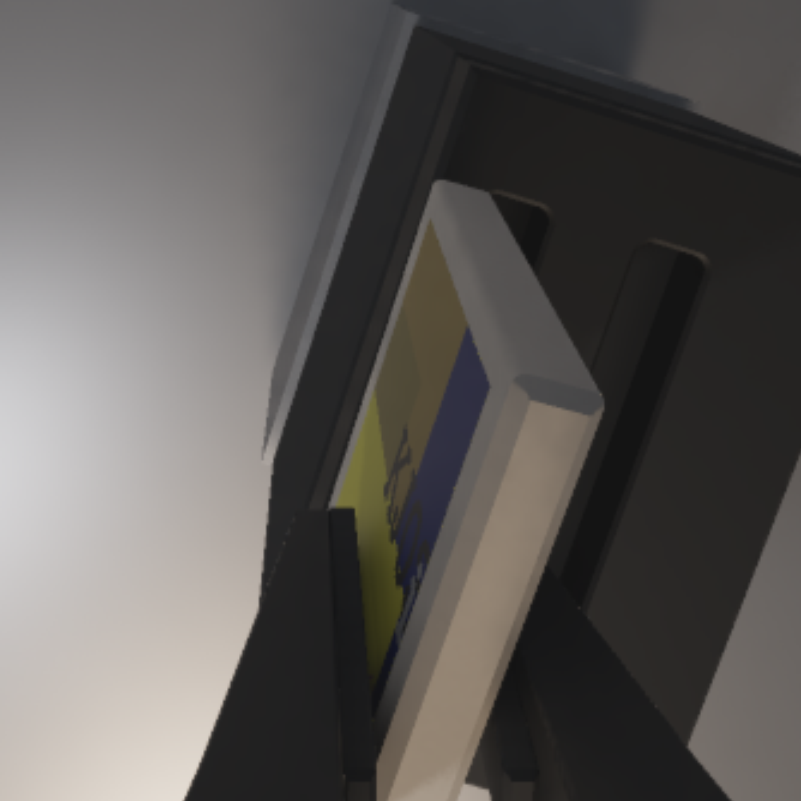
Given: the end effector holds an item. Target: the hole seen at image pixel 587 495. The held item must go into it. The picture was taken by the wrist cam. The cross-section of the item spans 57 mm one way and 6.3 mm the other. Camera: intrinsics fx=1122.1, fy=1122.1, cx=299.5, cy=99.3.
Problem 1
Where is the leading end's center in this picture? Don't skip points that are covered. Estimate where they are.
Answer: (382, 425)

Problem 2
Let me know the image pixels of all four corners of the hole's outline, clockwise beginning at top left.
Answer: (641, 239), (710, 261), (535, 737), (470, 717)

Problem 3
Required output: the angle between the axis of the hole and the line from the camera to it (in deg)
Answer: 29°

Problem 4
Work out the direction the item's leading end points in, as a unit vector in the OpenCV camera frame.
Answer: [0.00, -0.21, 0.98]

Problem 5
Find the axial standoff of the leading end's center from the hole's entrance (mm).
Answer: 2.6 mm

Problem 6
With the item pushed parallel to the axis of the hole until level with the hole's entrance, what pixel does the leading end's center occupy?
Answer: (381, 416)

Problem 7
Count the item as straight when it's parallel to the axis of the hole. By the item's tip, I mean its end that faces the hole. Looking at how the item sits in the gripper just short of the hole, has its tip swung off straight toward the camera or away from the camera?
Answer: Its tip has swung 6° toward the camera.

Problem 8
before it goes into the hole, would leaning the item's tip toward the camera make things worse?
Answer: yes

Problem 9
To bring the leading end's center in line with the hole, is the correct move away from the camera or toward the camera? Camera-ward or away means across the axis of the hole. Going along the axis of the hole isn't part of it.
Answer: away

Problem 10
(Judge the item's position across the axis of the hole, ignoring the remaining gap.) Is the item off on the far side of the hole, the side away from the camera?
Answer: No

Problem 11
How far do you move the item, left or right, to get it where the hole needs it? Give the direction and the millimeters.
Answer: 18.9 mm right

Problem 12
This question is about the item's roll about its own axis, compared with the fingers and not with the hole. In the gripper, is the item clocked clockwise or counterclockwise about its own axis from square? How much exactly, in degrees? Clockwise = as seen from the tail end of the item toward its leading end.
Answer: clockwise, 16°

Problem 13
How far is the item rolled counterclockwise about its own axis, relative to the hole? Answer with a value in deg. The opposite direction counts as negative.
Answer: 1

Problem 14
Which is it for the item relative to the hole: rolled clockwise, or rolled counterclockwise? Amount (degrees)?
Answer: counterclockwise, 1°

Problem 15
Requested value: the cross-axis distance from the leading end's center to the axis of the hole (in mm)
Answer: 24.6 mm
